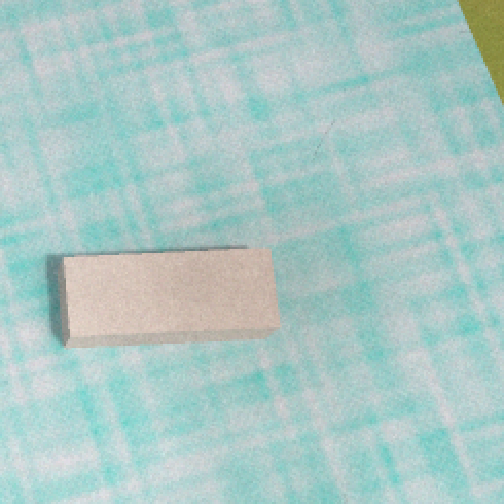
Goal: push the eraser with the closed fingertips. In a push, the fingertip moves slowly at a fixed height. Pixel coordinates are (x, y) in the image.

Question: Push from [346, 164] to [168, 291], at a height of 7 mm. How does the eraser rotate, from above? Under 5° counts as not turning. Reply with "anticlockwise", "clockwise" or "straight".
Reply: clockwise
